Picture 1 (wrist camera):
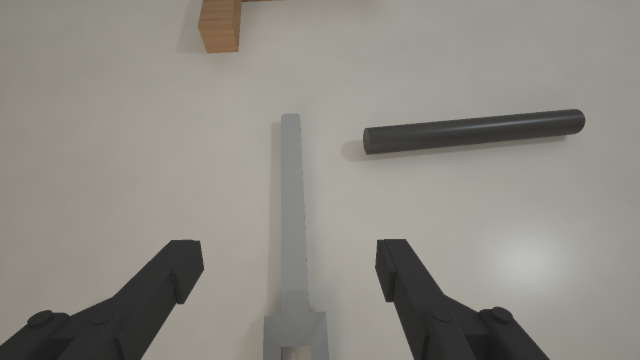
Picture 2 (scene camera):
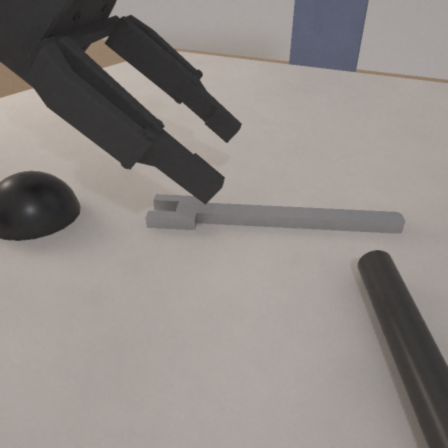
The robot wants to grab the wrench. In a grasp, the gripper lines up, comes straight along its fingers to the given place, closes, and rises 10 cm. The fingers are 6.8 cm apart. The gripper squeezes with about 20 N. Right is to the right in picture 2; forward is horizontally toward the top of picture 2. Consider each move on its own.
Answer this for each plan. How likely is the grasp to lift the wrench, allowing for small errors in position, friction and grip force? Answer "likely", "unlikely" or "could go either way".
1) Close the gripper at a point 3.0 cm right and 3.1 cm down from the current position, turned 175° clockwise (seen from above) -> likely
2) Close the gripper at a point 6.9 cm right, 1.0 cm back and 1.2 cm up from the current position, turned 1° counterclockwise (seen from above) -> unlikely
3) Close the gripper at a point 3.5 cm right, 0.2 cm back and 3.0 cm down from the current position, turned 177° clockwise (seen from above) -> could go either way
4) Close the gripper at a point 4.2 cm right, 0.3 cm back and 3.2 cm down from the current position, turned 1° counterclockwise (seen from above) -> likely
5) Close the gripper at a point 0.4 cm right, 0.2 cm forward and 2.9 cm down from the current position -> unlikely
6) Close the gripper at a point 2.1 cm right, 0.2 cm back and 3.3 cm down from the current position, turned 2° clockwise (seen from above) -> likely
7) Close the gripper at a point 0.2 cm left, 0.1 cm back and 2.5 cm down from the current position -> unlikely
